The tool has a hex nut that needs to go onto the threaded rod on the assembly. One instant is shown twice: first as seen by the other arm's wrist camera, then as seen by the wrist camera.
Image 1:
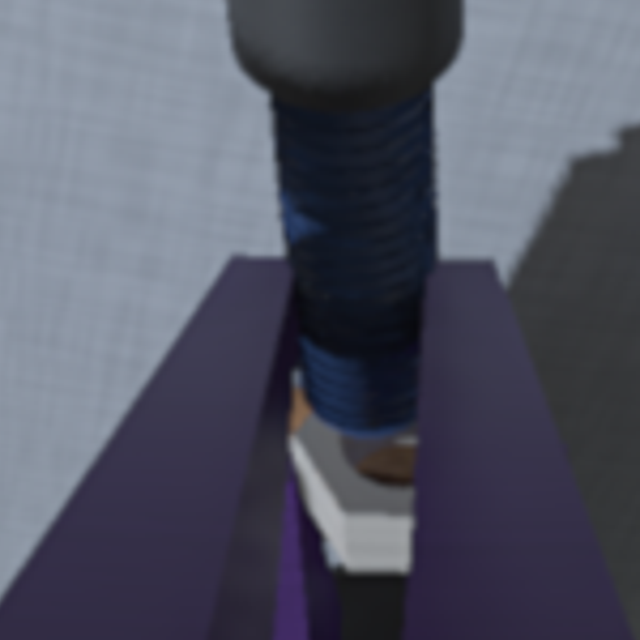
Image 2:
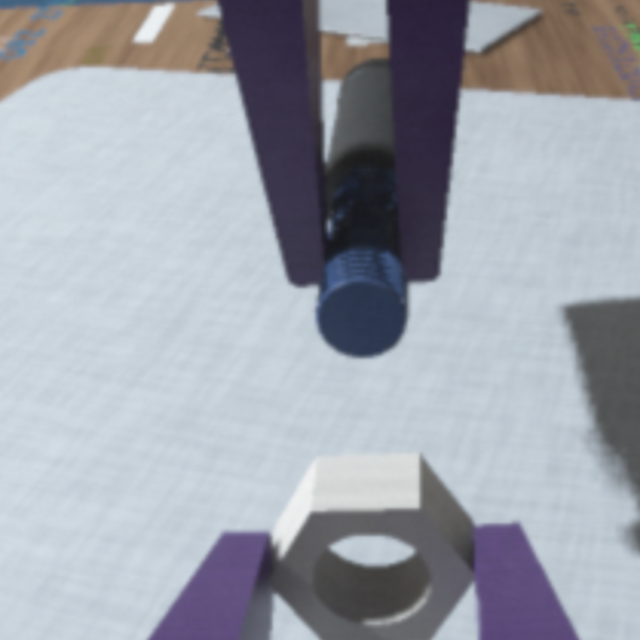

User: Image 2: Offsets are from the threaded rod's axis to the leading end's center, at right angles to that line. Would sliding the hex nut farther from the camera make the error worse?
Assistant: Yes
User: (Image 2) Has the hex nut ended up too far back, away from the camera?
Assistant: Yes
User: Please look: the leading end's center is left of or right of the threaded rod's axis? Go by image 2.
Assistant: right
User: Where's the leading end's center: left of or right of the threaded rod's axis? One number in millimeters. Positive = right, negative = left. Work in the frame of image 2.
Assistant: 3
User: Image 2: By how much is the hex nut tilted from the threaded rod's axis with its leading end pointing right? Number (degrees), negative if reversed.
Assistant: 0
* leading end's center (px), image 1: (404, 437)
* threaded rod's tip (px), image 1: (371, 383)
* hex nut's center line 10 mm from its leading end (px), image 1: (407, 491)
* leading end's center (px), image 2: (374, 522)
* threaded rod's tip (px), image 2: (361, 320)
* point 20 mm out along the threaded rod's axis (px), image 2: (354, 405)
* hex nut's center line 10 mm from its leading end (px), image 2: (371, 579)
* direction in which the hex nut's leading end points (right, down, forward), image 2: [0.00, -0.32, 0.95]
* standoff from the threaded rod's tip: 26 mm
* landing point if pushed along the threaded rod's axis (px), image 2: (380, 402)
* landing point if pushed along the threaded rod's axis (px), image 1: (395, 273)
